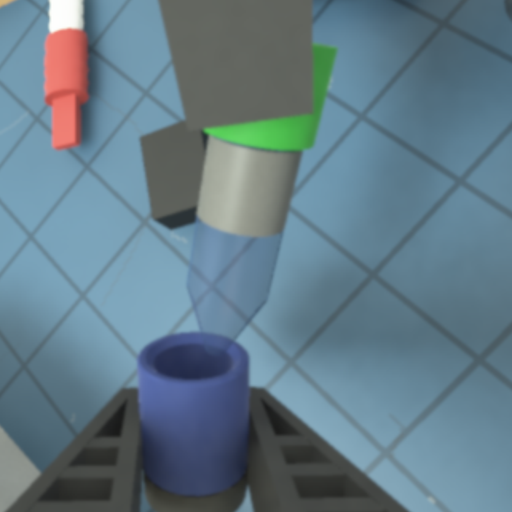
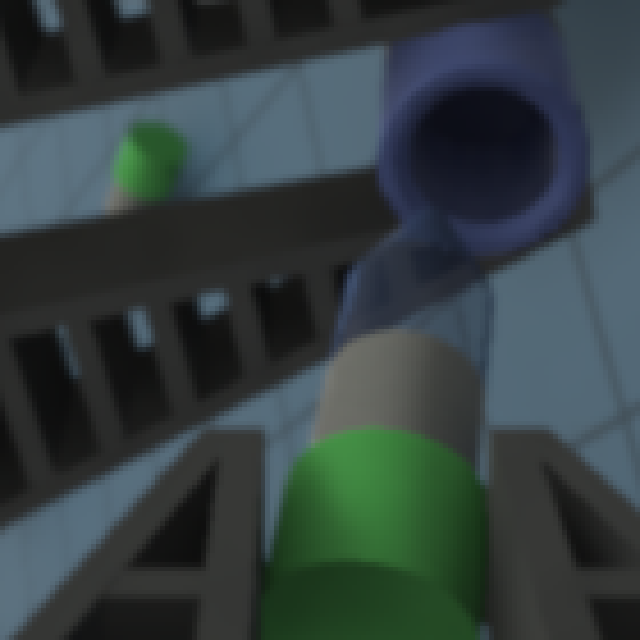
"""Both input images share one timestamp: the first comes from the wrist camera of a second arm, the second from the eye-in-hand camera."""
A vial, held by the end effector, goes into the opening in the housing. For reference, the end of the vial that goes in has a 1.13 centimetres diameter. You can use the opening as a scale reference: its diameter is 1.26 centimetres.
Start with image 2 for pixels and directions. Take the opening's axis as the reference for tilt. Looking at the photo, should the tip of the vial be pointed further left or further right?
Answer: It should be pointed further left.
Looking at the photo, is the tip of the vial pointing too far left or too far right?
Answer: It's pointing too far right.
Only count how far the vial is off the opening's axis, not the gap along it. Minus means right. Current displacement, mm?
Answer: 4.5 mm
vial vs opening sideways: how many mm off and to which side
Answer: 4.5 mm, left
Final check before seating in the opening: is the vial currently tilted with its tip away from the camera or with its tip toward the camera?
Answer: It is tilted with its tip 9.7° toward the camera.
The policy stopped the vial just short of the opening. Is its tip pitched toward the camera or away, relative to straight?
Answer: Its tip is pitched toward the camera.
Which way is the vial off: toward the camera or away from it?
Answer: Away from the camera, 3.6 mm.
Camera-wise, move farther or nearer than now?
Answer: Nearer
